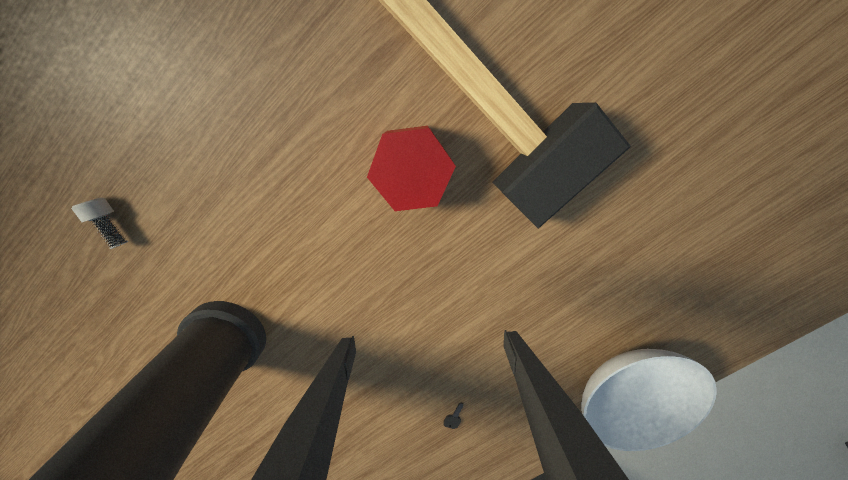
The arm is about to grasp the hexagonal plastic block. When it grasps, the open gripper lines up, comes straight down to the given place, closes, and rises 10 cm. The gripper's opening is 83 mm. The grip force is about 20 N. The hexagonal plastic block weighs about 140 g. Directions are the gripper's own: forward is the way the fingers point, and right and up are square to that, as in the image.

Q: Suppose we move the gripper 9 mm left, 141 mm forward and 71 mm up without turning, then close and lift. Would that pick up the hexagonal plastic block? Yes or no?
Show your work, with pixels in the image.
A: Open fingertips: (365, 170) and (459, 167)
Their height above the table: 24 mm
Way in: clear.
The fingers overlap it by 18 mm from their tips.
Width at the pads: 73 mm
Once gripped, the pads press on it head-on.
Weight: about 140 g
Center of mass: (411, 167), 1 mm horizontally from the middle of where it's gripped
The pads can hold that.
Answer: Yes

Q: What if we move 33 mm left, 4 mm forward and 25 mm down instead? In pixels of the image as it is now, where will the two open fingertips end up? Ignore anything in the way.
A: (306, 375) and (444, 370)

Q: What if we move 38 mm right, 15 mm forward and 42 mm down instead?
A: (425, 378) and (553, 373)

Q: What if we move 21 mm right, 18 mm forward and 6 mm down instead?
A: (395, 331) and (529, 325)

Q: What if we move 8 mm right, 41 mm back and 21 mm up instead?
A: (349, 369) and (549, 362)

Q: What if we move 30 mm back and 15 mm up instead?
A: (338, 363) and (521, 356)

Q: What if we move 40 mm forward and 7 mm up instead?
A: (365, 293) and (489, 288)

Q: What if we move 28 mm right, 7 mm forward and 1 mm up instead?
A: (406, 332) and (550, 326)

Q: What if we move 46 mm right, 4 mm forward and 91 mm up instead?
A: (433, 176) and (612, 169)
